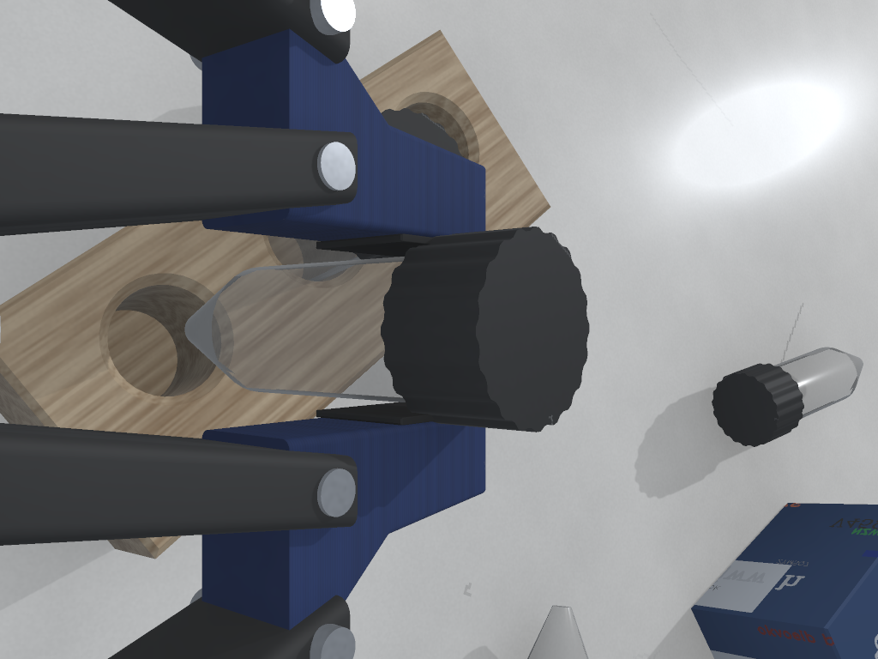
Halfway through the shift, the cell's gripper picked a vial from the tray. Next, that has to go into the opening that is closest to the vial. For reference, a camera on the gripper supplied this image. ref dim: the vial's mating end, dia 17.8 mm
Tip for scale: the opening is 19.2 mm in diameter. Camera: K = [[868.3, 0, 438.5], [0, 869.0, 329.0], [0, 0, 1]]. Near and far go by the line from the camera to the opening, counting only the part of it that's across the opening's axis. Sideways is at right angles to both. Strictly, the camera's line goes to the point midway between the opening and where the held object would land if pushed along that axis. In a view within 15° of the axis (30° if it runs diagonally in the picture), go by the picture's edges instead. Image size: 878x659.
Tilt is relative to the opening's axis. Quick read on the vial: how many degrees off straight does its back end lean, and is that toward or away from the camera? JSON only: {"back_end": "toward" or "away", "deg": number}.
{"back_end": "away", "deg": 12.1}
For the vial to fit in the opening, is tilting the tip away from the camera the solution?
Yes
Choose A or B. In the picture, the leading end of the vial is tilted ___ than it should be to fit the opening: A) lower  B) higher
B
